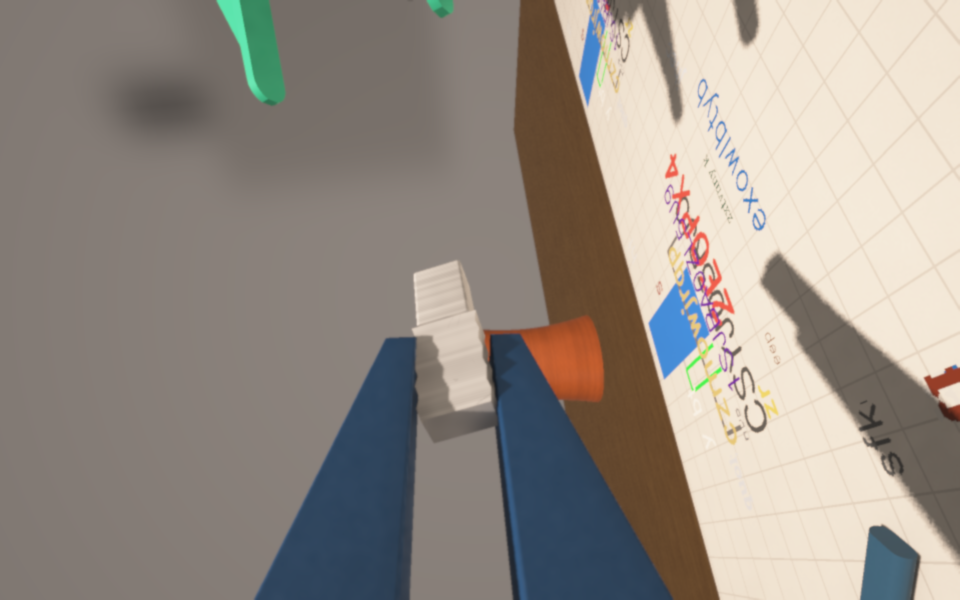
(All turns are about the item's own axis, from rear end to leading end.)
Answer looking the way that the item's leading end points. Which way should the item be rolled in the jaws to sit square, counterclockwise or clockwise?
Clockwise
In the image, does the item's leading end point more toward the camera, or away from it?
Away
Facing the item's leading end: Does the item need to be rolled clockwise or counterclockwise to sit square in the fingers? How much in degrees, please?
Counterclockwise, 16°
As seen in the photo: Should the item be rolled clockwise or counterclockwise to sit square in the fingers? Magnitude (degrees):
Clockwise, 16°
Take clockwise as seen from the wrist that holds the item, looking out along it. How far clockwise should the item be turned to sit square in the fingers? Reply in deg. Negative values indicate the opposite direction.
16
